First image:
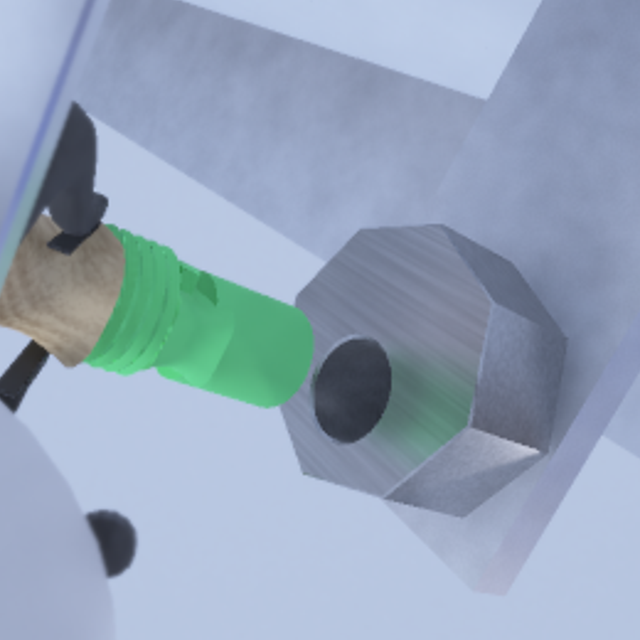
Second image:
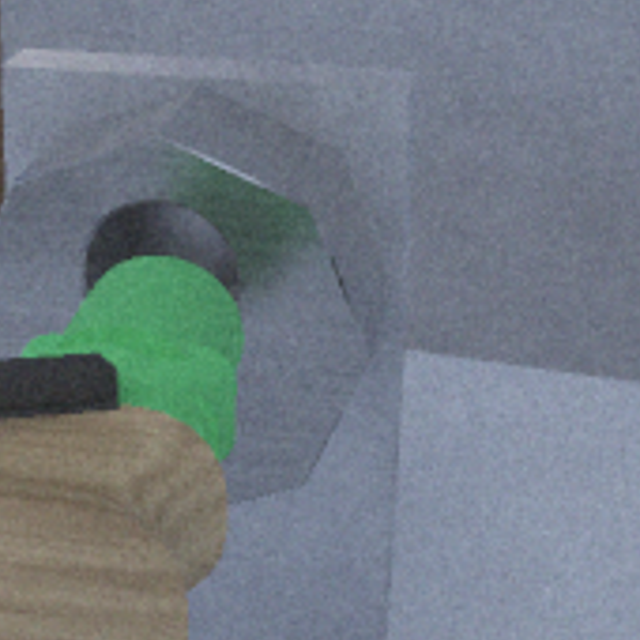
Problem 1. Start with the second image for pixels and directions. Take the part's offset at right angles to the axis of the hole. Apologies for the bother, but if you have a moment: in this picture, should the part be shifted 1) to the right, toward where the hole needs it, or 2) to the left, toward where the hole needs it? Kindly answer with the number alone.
2
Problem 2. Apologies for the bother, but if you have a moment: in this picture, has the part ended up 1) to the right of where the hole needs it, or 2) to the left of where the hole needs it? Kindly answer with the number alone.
1
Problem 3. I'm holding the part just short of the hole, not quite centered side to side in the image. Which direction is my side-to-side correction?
Leftward.
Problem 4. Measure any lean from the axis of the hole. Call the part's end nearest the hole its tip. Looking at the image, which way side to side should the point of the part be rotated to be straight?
Right
